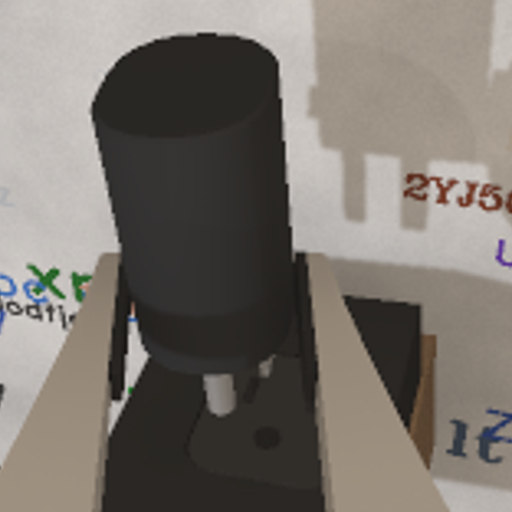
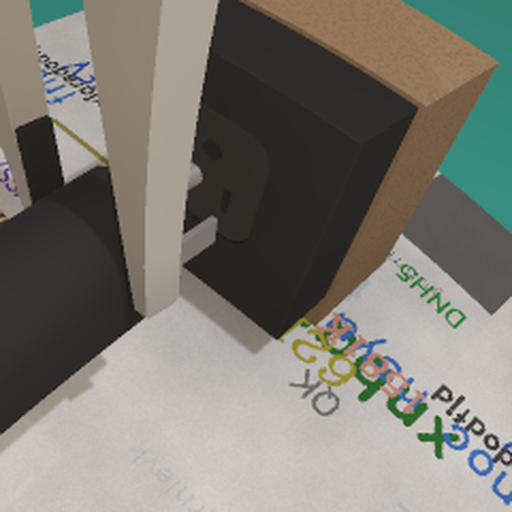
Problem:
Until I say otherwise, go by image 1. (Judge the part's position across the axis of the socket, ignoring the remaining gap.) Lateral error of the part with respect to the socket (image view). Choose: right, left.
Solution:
Left

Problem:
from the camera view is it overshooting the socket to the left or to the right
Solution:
to the left

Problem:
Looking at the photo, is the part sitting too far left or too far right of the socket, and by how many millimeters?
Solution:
Too far left, 7.7 mm

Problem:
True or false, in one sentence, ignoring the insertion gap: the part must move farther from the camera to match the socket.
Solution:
True, it must move farther from the camera.

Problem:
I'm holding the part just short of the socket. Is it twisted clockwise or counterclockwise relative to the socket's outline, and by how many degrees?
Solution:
Counterclockwise, 6.1 degrees.

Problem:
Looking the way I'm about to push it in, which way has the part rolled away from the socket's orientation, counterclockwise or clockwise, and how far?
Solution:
Counterclockwise, 6.1°.

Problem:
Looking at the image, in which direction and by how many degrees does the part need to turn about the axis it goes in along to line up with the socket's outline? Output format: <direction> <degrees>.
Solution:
clockwise 6.1
